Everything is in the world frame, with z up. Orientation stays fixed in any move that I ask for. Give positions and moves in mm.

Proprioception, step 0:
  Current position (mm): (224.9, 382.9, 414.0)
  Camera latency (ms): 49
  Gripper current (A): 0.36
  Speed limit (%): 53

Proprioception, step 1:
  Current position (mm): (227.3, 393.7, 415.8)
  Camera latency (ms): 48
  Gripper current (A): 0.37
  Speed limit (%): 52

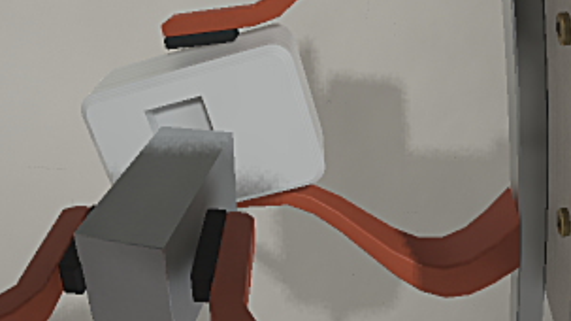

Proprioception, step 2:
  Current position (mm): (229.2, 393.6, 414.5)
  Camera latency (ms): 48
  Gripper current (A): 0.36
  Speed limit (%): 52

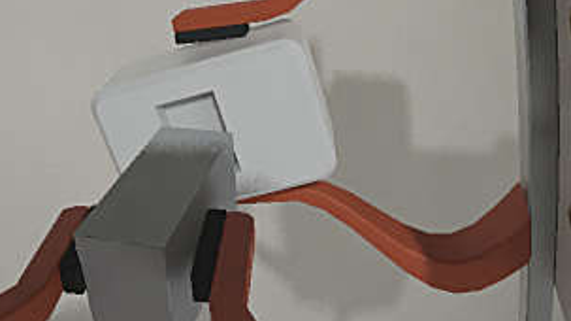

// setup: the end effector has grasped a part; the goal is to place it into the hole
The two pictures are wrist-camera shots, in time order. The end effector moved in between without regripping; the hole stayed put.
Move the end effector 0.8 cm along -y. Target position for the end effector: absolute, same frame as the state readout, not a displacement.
(229.2, 385.6, 414.5)
